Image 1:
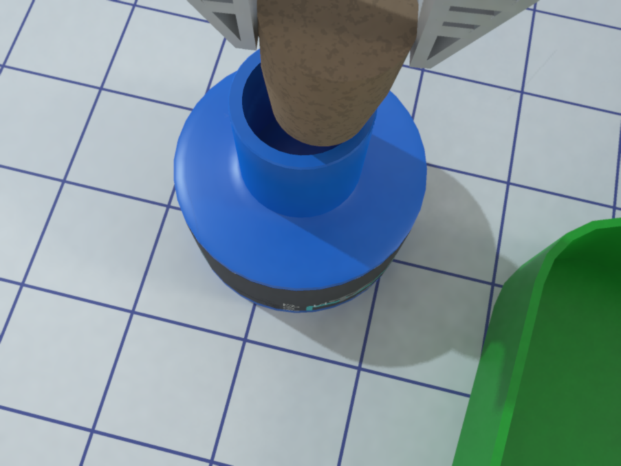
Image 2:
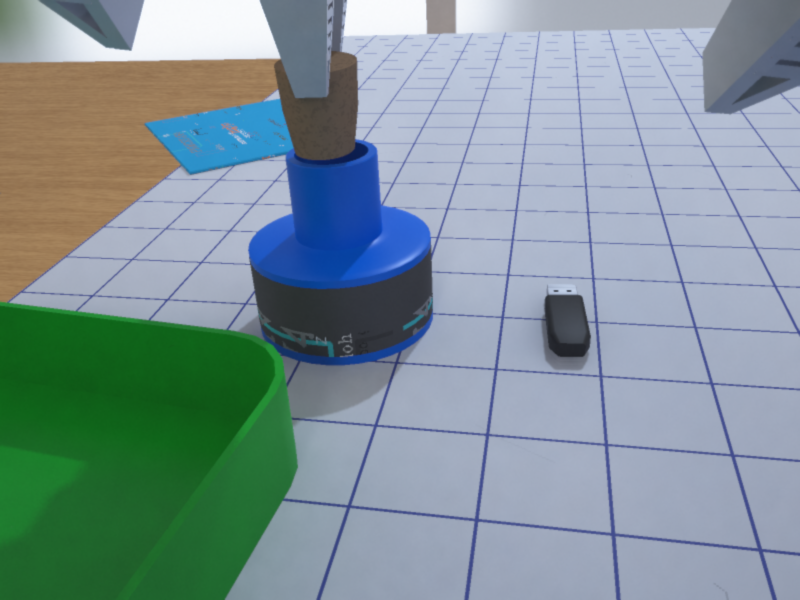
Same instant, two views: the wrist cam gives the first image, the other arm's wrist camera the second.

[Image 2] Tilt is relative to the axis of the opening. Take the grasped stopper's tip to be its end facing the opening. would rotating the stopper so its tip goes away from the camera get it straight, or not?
no
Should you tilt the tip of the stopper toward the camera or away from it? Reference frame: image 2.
toward
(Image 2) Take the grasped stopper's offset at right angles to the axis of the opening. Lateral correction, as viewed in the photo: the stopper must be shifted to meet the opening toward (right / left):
Right
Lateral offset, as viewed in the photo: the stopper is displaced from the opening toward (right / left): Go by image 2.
Left
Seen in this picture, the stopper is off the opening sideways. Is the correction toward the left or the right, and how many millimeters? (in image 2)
Toward the right, 2.3 mm
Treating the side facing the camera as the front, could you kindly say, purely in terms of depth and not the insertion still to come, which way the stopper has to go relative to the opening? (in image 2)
Toward the back
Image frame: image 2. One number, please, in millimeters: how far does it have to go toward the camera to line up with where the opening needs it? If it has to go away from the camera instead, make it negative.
-3.8 mm
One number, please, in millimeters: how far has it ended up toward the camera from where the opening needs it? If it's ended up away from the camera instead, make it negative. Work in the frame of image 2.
+3.8 mm
